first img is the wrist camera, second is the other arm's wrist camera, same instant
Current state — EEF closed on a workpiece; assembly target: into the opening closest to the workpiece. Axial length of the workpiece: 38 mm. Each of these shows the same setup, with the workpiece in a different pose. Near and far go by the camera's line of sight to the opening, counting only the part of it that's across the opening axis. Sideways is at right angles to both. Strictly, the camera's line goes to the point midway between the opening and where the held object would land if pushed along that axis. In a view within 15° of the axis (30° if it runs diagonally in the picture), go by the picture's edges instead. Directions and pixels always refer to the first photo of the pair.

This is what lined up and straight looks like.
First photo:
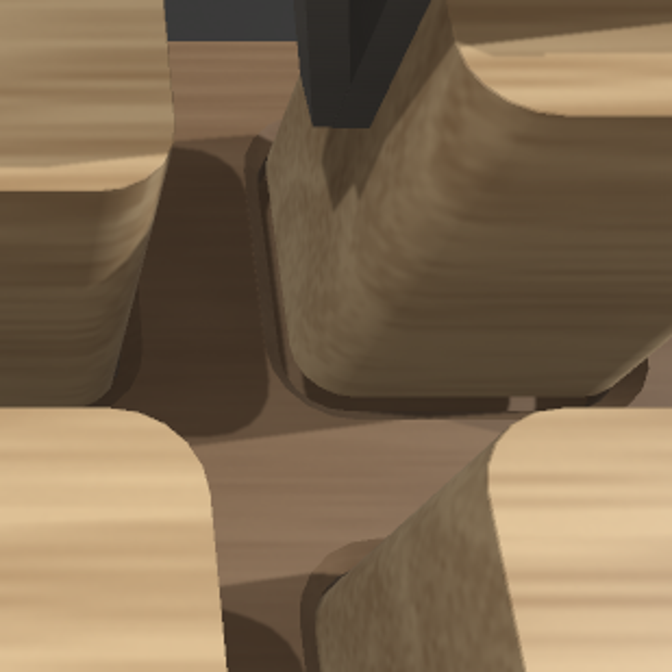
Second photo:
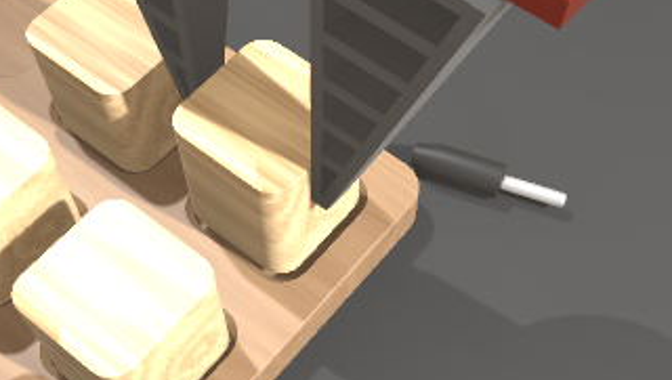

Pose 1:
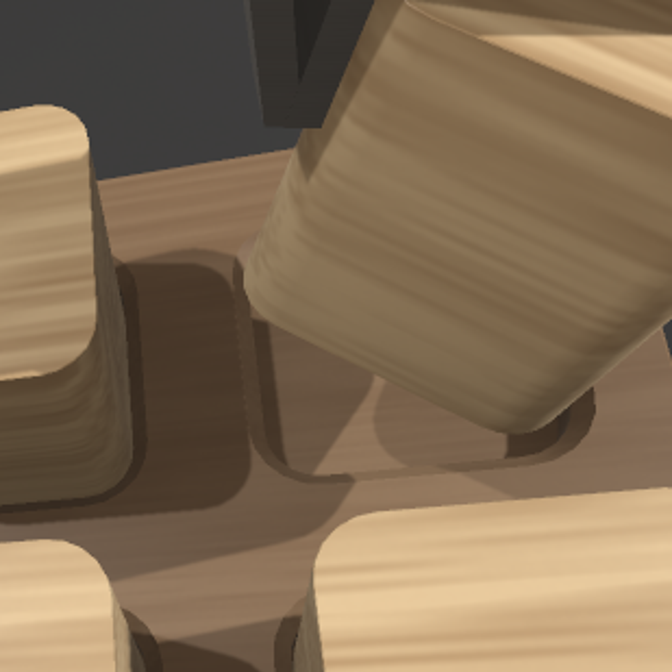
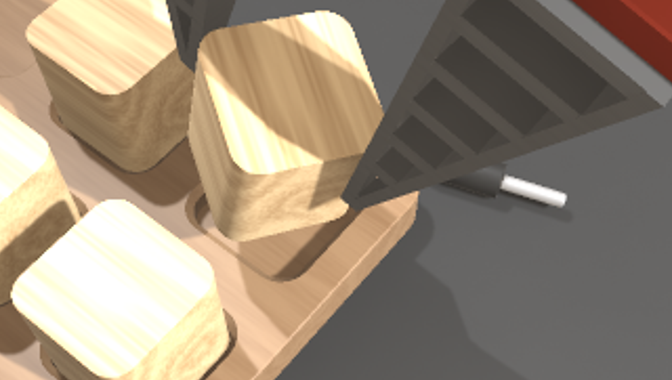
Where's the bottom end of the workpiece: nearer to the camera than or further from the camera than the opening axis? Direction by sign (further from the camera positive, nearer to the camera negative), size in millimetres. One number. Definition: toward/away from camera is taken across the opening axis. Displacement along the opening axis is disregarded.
-2
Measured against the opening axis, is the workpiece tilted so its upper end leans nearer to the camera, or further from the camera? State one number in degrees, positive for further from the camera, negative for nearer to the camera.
6
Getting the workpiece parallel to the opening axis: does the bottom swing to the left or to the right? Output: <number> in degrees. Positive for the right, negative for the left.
13
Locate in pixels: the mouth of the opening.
[401, 331]

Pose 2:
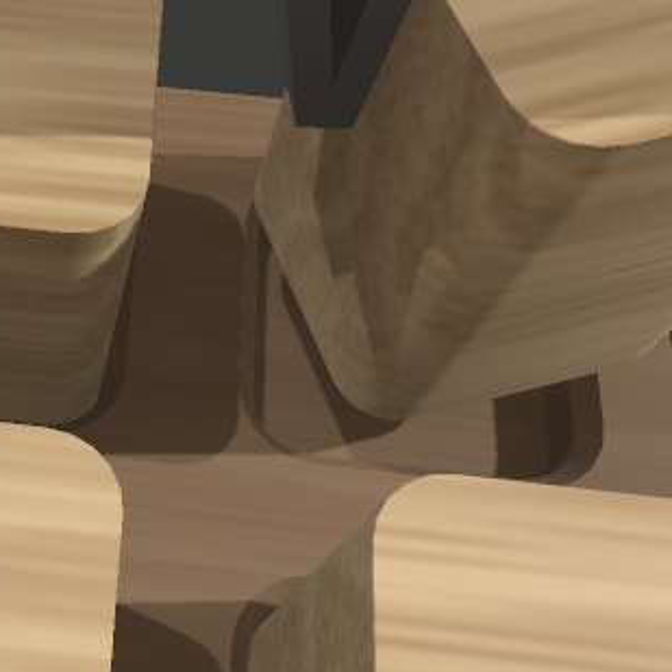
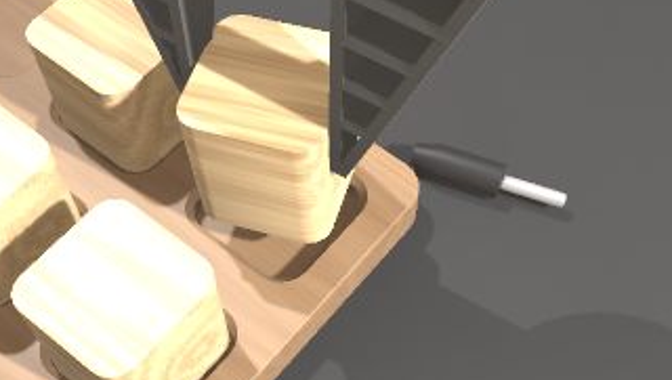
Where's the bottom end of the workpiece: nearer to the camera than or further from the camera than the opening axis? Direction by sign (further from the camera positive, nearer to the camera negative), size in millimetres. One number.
2
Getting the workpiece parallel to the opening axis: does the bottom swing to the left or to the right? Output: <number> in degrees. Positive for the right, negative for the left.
-2
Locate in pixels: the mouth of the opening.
[416, 319]

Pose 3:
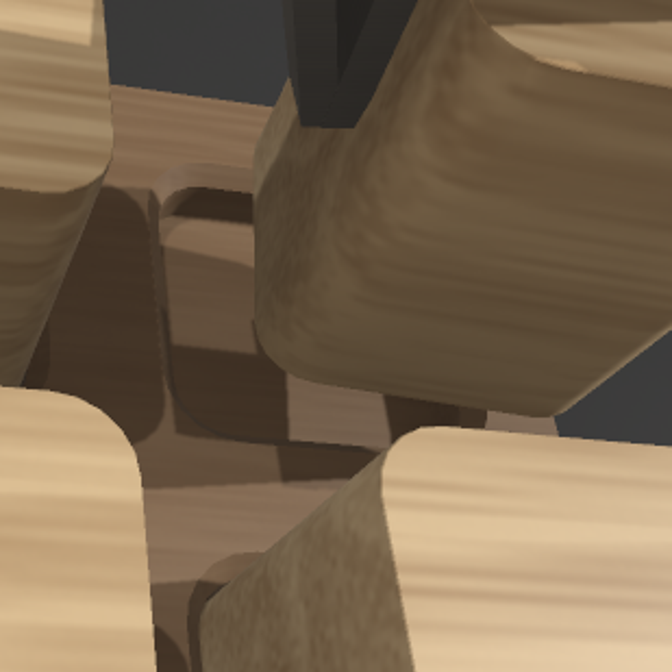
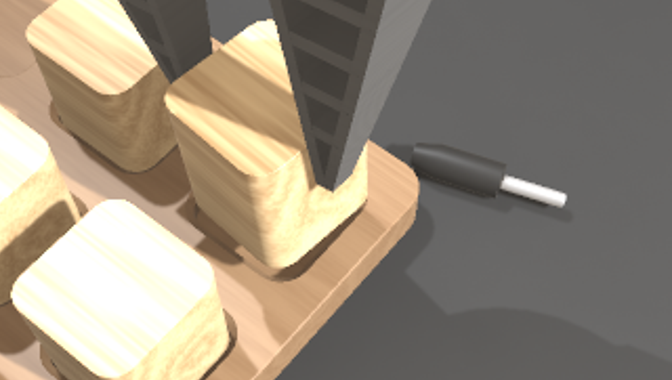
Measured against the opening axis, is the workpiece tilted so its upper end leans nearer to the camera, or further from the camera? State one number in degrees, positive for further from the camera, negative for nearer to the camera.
-2
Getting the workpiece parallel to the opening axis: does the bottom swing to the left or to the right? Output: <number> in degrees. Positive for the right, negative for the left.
-3
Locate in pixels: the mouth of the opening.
[314, 302]

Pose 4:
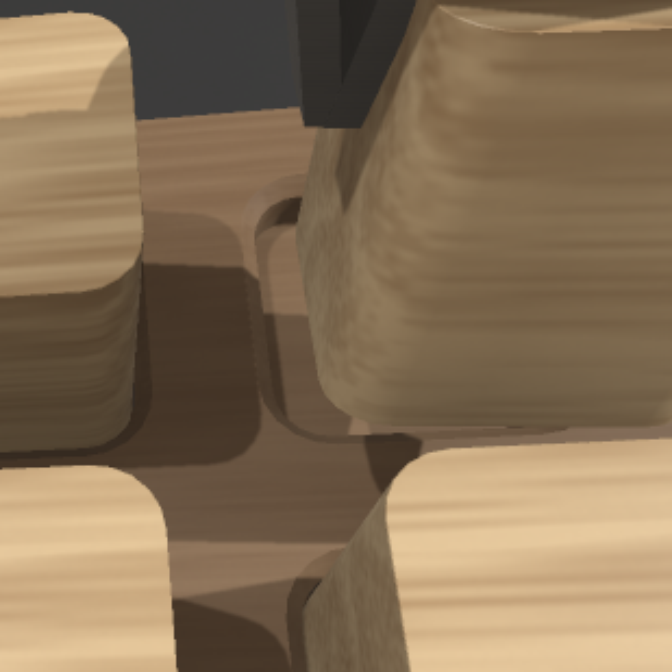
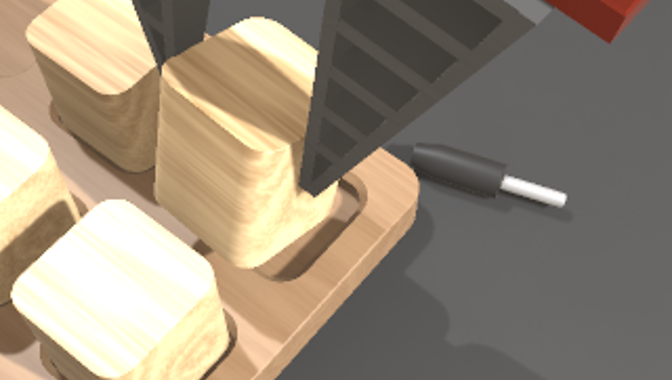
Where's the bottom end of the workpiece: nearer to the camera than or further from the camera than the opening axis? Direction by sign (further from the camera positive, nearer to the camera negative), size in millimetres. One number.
-9
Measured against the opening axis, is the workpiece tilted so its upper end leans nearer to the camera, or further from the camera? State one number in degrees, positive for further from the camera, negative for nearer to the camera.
14
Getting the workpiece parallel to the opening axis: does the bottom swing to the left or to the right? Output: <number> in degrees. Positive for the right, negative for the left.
-7
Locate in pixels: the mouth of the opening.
[412, 295]

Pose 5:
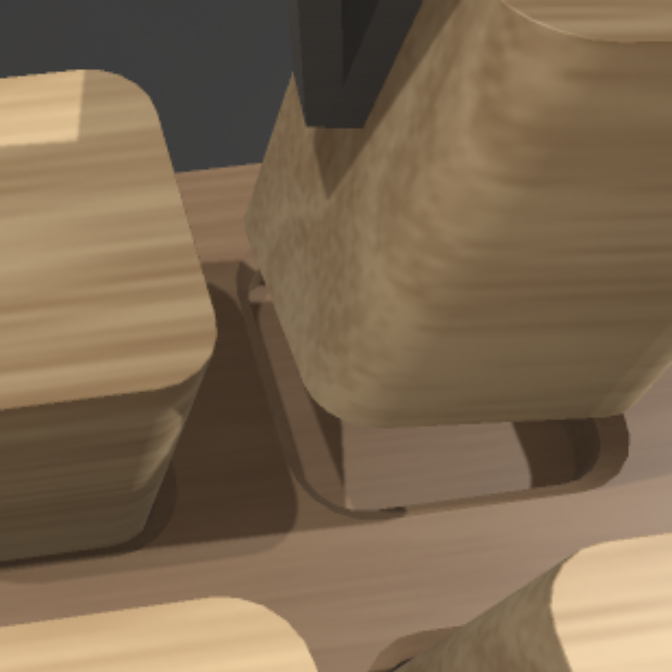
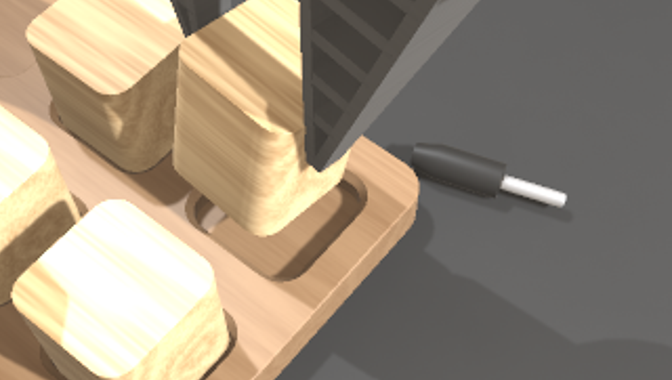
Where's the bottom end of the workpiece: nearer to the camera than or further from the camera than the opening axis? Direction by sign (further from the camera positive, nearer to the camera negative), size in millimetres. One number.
-4
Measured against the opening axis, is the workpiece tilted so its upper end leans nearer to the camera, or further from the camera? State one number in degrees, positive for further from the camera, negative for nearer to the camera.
11
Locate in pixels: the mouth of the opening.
[425, 354]
